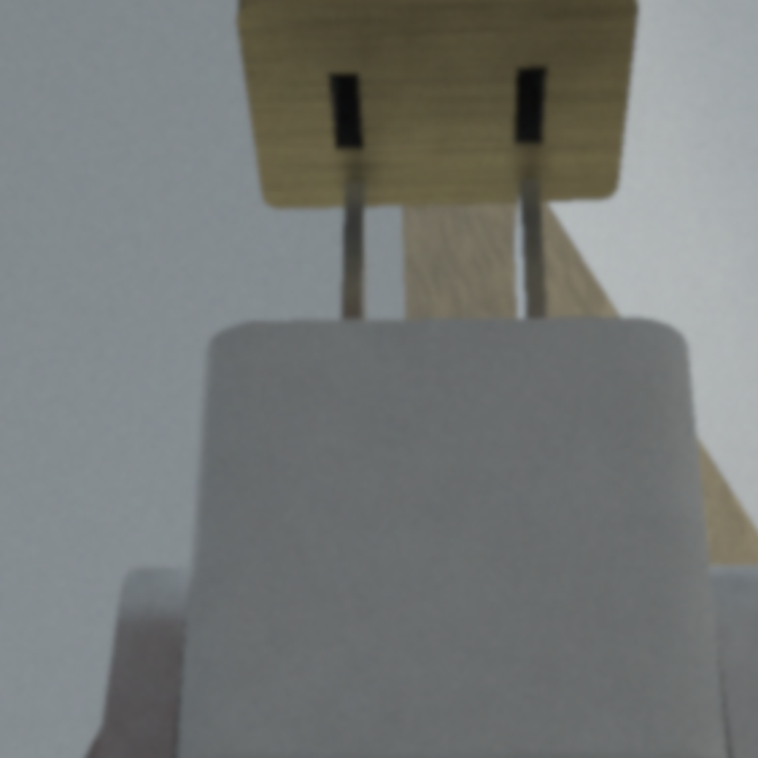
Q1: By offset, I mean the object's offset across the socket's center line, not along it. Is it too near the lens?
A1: No
